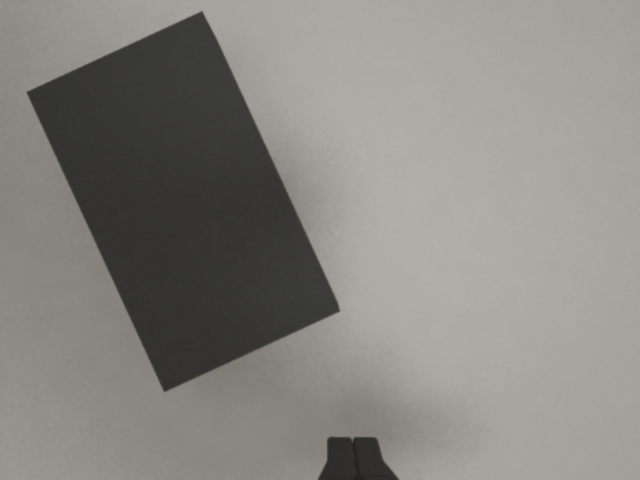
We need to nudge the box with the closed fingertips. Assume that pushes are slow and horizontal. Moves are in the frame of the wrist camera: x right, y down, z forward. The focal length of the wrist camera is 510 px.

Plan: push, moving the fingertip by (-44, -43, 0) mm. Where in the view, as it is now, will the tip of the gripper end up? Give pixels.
(206, 314)

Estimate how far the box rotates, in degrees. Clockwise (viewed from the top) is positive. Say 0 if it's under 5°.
12
